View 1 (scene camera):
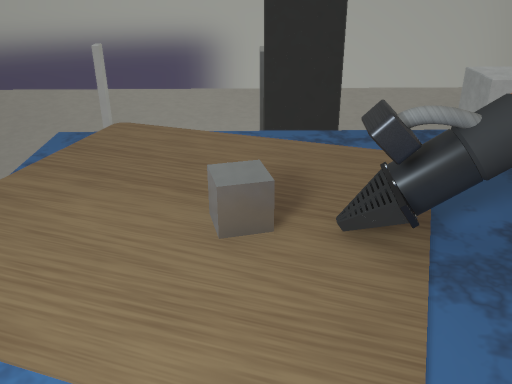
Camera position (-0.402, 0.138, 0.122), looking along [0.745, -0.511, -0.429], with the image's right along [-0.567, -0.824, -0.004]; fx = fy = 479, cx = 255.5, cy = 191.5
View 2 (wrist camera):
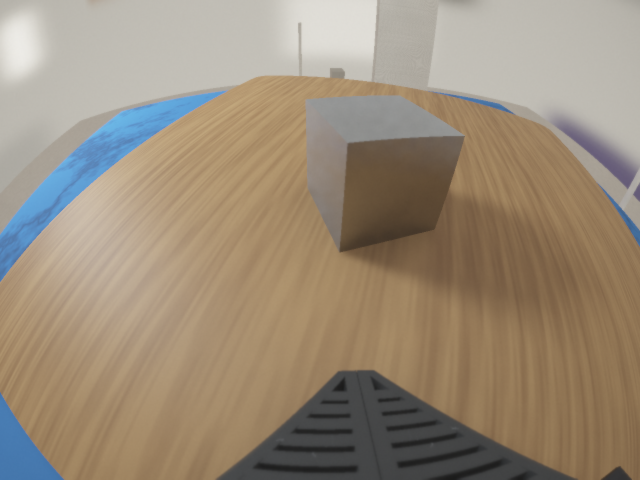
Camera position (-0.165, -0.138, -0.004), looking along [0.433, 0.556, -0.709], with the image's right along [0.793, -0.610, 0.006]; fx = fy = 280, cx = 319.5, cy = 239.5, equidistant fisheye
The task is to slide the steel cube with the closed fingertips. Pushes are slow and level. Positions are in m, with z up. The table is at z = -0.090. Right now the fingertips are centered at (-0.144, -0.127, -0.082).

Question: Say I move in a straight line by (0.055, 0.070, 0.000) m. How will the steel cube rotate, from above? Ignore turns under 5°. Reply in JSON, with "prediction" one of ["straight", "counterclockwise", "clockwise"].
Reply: {"prediction": "clockwise"}
